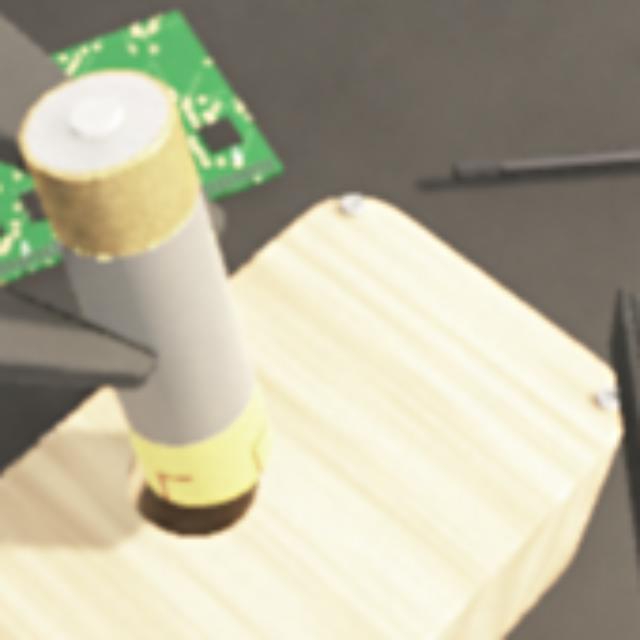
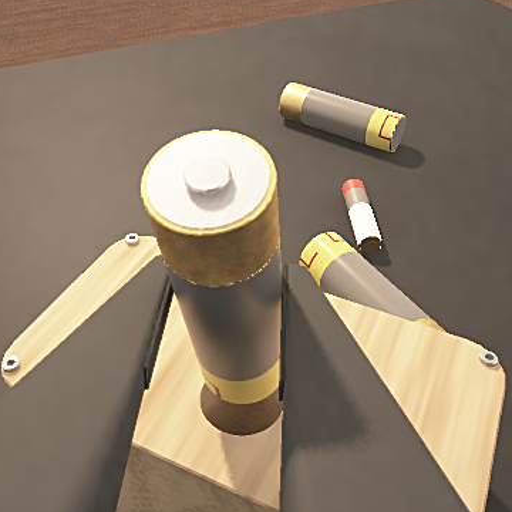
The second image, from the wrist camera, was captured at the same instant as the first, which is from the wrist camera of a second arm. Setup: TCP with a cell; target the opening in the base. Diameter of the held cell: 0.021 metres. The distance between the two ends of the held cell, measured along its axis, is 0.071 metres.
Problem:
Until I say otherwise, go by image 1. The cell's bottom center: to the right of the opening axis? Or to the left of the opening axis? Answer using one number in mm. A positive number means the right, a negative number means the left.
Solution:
2

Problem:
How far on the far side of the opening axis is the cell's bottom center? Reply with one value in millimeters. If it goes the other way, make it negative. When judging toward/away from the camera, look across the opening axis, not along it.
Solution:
-1

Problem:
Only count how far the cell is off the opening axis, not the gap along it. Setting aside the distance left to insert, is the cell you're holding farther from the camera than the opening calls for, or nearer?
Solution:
Nearer

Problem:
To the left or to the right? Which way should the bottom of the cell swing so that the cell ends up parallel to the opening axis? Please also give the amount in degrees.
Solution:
left, 13°

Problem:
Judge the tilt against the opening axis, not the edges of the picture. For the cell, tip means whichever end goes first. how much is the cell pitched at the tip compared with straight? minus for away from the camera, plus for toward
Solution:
+10°

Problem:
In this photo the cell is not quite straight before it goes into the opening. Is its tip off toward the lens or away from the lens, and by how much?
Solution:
Toward the lens, 10°
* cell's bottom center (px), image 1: (207, 451)
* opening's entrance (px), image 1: (193, 478)
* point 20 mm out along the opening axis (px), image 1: (195, 416)
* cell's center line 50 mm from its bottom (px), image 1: (132, 228)
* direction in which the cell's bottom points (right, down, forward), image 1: [0.19, 0.72, 0.66]
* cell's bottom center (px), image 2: (243, 362)
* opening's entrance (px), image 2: (241, 398)
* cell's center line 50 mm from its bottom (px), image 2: (221, 250)
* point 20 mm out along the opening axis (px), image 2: (242, 346)
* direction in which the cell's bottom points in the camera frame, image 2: [0.08, 0.58, 0.81]
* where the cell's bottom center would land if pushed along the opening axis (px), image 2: (243, 390)
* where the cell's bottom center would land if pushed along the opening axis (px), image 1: (206, 484)

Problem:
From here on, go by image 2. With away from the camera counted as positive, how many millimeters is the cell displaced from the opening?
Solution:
2 mm

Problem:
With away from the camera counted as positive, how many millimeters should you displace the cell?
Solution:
-2 mm

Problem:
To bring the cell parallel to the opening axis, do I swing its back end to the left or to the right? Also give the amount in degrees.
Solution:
right, 5°
